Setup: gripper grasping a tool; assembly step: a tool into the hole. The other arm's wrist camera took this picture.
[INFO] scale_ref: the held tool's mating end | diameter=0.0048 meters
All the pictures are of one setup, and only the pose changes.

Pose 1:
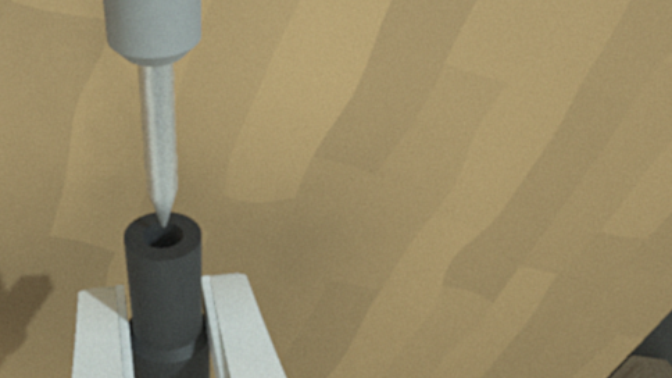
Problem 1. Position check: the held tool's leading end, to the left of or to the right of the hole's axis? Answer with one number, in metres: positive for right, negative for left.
0.0003
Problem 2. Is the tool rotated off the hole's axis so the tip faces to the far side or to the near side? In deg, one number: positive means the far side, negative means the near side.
0
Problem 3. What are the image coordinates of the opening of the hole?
[162, 235]

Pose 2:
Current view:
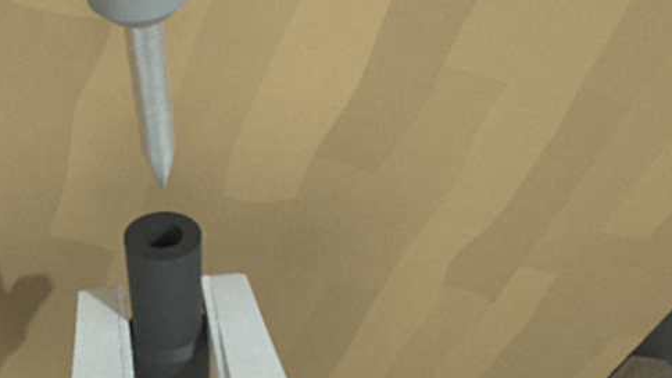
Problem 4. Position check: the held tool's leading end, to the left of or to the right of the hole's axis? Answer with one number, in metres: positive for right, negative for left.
0.0005
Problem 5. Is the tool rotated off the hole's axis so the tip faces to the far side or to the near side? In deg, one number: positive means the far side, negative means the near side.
9
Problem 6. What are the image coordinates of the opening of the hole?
[162, 235]

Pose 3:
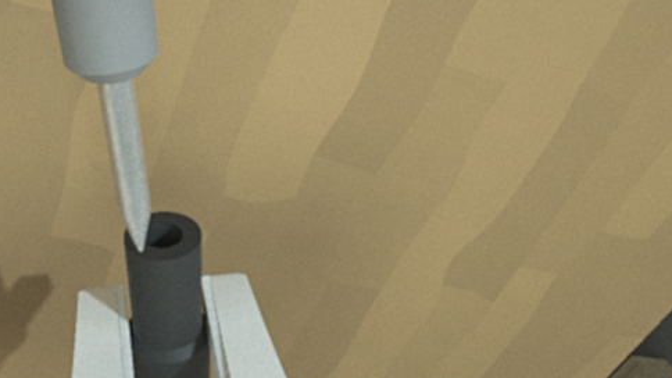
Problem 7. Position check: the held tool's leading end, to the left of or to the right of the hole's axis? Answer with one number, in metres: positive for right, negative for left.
-0.0035
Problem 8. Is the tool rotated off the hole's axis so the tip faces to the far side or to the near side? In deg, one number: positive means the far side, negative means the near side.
-4
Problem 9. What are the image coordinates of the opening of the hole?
[162, 235]

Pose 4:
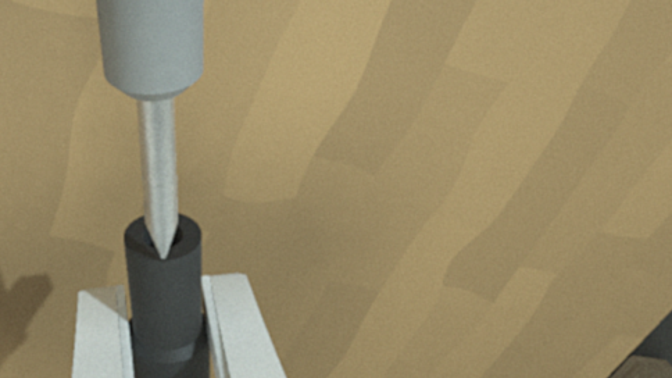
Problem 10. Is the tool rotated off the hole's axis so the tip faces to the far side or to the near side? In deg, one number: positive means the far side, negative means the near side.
1
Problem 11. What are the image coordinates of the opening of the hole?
[162, 235]

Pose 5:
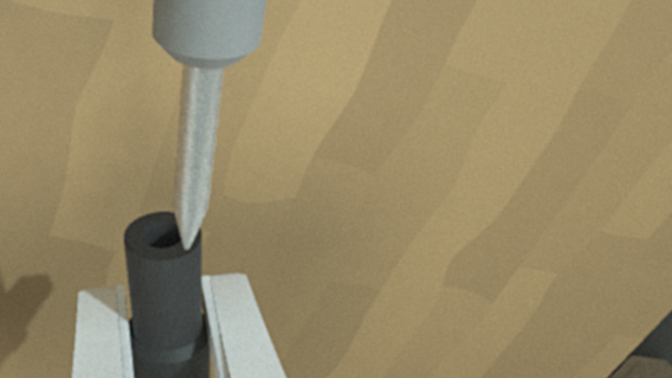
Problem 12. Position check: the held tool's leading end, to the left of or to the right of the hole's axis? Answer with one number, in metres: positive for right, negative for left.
0.0035
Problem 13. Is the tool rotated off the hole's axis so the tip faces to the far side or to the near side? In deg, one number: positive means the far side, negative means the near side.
0
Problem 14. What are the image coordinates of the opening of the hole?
[162, 235]

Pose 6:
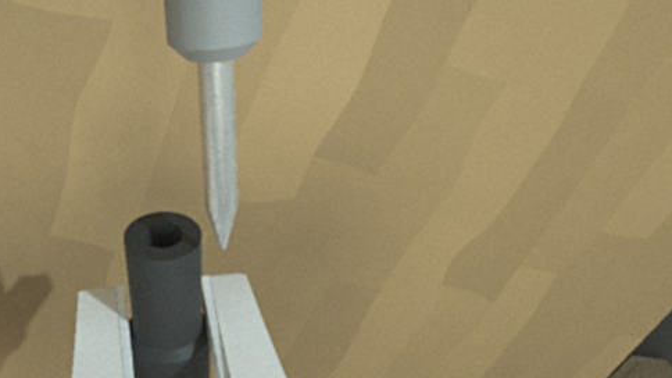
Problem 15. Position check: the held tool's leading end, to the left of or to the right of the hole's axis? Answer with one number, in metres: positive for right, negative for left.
0.0093
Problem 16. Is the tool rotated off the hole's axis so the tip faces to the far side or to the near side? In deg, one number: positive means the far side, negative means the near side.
-11
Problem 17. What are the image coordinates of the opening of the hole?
[162, 235]

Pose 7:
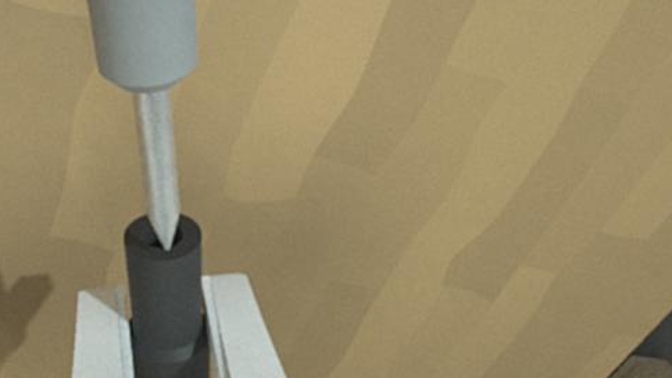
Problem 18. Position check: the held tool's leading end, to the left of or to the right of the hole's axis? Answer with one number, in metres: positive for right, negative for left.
0.0006
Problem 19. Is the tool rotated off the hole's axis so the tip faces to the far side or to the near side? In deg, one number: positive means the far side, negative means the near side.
2
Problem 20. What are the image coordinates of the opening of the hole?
[162, 235]

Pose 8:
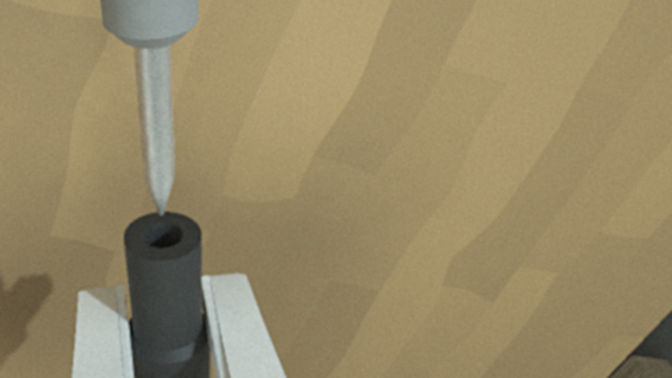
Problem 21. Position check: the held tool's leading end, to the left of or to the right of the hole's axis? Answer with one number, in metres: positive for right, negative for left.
0.0000
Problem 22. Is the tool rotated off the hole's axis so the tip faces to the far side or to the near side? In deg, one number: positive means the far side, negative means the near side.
0
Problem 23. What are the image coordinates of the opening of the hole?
[162, 235]
